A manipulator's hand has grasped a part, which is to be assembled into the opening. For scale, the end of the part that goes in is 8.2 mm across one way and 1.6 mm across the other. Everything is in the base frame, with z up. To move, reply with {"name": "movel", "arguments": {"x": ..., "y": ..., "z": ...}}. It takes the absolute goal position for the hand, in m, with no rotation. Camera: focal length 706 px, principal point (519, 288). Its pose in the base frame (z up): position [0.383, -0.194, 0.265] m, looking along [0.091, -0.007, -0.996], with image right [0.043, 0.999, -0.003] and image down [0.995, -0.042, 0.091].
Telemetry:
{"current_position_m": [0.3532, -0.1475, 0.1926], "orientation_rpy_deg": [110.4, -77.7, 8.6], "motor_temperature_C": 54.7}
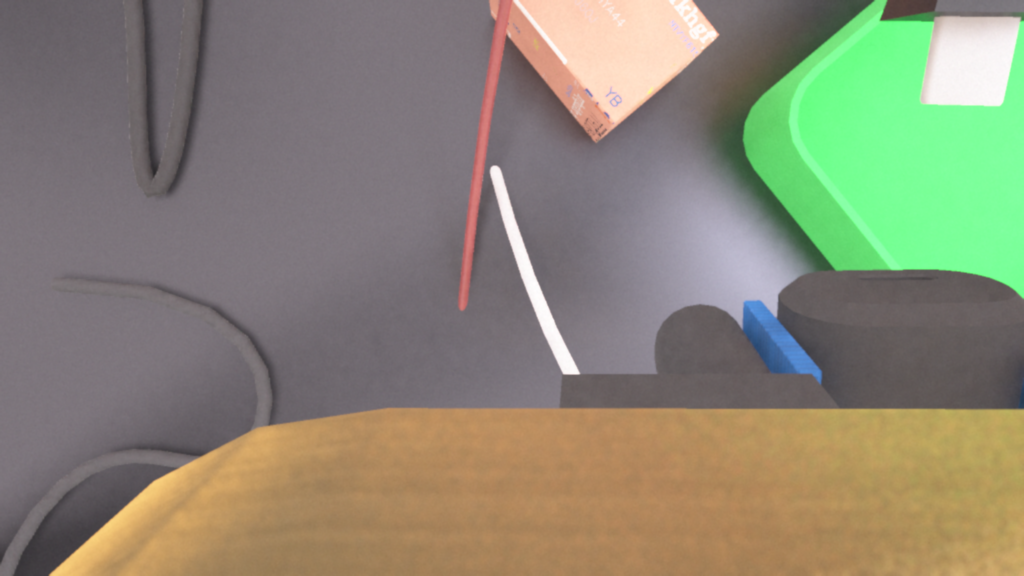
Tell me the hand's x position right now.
0.3532 m
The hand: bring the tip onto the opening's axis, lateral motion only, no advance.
{"name": "movel", "arguments": {"x": 0.3528, "y": -0.1510, "z": 0.1906}}
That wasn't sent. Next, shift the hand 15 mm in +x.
{"name": "movel", "arguments": {"x": 0.3682, "y": -0.1475, "z": 0.1926}}
